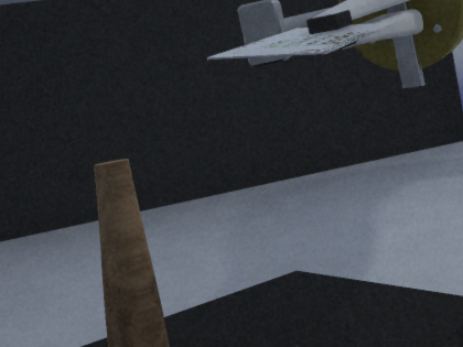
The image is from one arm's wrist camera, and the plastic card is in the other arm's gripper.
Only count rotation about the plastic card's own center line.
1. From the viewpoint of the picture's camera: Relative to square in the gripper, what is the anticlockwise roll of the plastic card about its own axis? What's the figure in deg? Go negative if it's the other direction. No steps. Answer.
-6.4
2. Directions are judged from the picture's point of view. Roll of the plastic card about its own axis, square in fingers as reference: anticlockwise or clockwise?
clockwise
